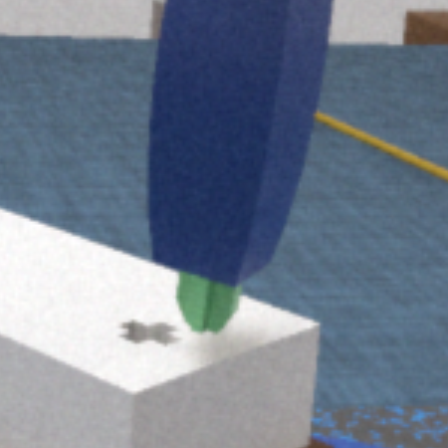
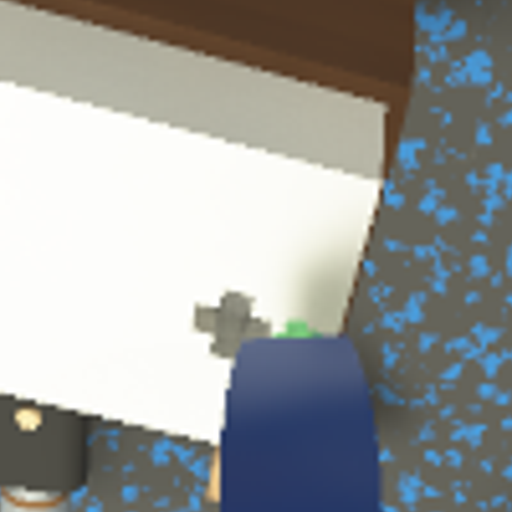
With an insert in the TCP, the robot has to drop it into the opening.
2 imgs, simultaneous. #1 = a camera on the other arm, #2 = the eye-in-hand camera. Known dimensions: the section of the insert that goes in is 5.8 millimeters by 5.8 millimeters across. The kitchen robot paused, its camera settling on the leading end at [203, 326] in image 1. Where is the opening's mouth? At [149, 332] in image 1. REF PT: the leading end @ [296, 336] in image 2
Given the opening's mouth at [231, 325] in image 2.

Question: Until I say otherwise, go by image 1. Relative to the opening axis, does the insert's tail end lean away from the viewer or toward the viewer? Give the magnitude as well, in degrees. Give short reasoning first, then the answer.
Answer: If it were straight, the insert would be seen about 69° from end-on
It's seen about 67° from end-on
Its tail end leans 69 - 67 = 2° toward the viewer, so its leading end points away from the viewer
Answer: Toward, 2°
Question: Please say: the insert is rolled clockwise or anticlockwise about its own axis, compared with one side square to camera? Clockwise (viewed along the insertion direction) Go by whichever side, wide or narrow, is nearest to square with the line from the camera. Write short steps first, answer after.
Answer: Across its leading end, its midline runs from [187, 321] to [219, 332]
Square to the camera, that would run from [185, 323] to [220, 329]
So it's rolled about 21° clockwise
Answer: Clockwise
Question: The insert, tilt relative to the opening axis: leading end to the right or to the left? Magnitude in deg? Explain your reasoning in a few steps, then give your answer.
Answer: Leading end at [203, 326]
20 mm back along its center line: [232, 127]
If it were straight, that would be at [219, 123]
The difference has a component of 13.5 px to the right
At about 10.86 px/mm, that's 13.5 / 10.86 = 1.2 mm
Its tail end leans asin(1.2 / 20) = 3° that way, so its leading end points to the left
Answer: Left, 3°
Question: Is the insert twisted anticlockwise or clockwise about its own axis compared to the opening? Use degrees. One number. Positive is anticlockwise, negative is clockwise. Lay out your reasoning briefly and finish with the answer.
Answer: Across its leading end, its midline runs from [187, 321] to [219, 332]
Matched to the opening, that would run from [189, 320] to [216, 333]
So it's rolled about 16° anticlockwise
Answer: 16
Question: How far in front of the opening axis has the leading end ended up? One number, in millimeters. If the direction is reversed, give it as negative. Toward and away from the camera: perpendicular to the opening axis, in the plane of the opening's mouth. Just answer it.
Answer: 2.1
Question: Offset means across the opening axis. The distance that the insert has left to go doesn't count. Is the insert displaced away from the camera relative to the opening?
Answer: No
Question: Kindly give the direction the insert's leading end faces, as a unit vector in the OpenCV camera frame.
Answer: [-0.11, 0.96, 0.24]
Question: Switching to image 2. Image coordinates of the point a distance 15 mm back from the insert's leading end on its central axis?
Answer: [300, 446]
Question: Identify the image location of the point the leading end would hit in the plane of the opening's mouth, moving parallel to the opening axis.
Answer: [297, 324]
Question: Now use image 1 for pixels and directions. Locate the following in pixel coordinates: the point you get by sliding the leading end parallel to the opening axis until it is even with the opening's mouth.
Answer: [201, 345]
